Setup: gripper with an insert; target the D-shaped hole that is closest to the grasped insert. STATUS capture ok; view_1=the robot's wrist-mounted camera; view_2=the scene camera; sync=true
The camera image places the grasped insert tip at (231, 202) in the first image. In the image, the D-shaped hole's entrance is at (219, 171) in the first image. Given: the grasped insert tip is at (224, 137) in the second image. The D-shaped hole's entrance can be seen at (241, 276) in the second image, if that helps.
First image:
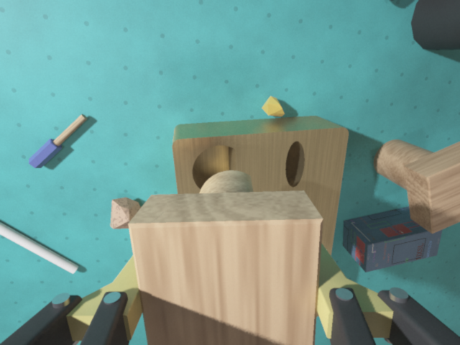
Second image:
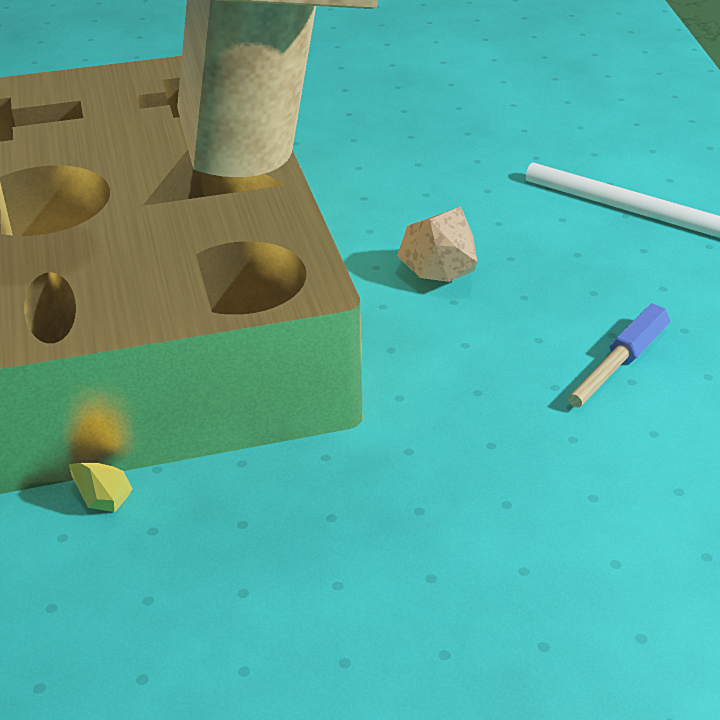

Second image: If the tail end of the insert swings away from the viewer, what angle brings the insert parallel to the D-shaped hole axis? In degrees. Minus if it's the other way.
5.2

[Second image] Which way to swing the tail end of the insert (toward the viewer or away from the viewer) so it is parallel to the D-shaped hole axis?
away

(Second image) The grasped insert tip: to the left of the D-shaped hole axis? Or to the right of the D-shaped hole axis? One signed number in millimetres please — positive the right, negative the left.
-1.1

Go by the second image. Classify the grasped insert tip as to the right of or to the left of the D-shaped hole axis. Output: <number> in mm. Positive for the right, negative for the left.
-1.1

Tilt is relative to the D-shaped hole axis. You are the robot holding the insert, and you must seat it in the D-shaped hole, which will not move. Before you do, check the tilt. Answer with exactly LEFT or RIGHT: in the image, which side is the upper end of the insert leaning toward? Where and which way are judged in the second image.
RIGHT

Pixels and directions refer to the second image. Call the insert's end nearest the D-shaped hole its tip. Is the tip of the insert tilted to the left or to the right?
The tip is tilted to the left.
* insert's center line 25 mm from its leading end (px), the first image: (231, 222)
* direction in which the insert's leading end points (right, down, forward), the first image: [0.02, -0.29, 0.96]
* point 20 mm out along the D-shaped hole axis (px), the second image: (236, 221)
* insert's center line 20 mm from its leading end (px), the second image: (231, 76)
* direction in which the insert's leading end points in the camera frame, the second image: [-0.18, 0.73, 0.66]
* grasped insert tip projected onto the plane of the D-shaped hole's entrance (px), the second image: (237, 276)
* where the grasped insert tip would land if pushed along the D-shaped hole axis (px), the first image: (221, 171)

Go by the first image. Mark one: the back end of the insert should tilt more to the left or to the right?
right

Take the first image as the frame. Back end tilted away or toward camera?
toward

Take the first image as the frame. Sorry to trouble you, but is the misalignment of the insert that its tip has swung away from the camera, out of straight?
Yes

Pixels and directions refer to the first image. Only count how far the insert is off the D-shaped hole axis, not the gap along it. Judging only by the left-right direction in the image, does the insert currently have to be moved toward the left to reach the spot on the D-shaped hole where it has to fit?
Yes

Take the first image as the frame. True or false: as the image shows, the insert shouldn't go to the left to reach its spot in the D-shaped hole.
False
